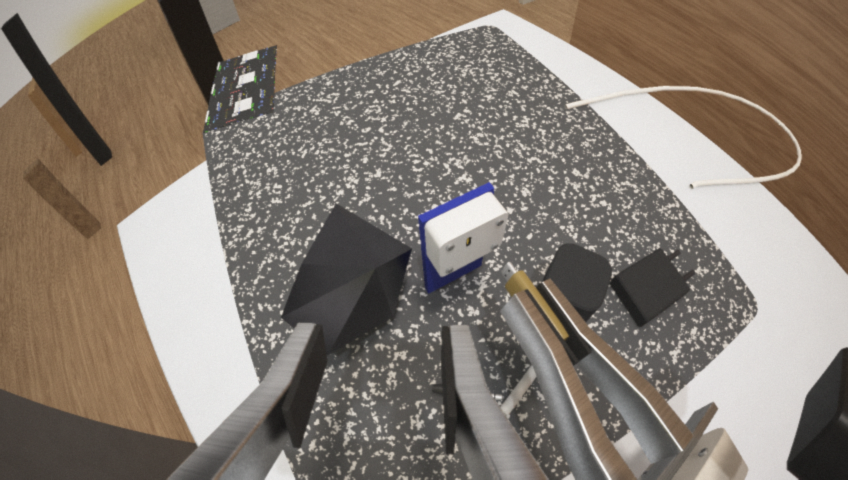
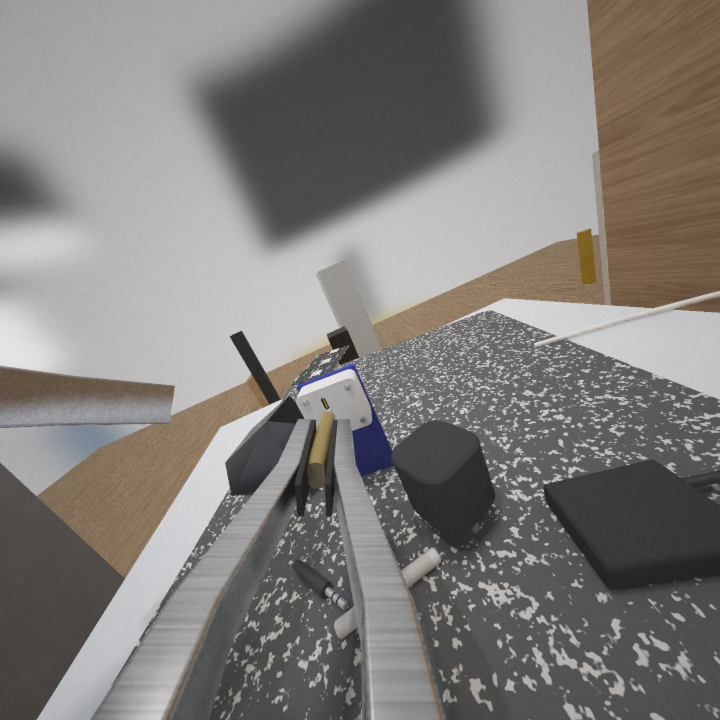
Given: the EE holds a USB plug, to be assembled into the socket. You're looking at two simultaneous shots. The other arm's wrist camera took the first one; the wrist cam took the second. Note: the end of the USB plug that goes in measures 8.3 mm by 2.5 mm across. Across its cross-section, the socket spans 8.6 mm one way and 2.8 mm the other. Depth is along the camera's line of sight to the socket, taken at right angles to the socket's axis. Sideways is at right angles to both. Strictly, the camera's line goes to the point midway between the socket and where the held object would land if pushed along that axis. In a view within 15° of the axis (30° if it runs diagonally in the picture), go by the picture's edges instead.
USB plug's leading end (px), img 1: [505, 267]
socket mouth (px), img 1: [468, 241]
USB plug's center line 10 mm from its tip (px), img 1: [517, 283]
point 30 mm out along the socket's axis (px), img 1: [502, 289]
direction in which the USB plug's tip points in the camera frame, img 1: [-0.47, -0.74, 0.49]
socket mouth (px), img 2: [325, 403]
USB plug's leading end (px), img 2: [329, 415]
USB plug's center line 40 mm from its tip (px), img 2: [318, 467]
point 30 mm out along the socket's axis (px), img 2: [318, 432]
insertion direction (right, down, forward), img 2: [0.01, -0.35, 0.94]
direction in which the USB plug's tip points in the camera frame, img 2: [0.03, -0.33, 0.94]
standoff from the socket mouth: 2.2 cm
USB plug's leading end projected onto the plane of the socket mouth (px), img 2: [333, 396]
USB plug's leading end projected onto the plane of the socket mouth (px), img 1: [480, 232]

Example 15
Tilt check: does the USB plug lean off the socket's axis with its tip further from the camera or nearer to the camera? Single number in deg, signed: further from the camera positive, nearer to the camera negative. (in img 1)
2

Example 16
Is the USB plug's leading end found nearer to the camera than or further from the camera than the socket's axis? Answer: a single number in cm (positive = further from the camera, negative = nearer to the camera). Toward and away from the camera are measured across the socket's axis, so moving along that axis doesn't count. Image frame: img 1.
0.0

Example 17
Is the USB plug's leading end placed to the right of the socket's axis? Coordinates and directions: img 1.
yes

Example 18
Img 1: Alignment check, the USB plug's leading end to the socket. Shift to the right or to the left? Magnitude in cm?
left, 0.7 cm

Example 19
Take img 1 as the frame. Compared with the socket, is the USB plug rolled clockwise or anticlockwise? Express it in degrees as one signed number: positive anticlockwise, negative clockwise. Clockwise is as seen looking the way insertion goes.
-23

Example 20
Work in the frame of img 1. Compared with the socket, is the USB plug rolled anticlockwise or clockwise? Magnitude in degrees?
clockwise, 23°

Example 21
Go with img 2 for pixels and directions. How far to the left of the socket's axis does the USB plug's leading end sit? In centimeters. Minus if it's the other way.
-0.4

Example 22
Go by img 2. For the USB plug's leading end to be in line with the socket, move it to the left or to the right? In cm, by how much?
left, 0.4 cm
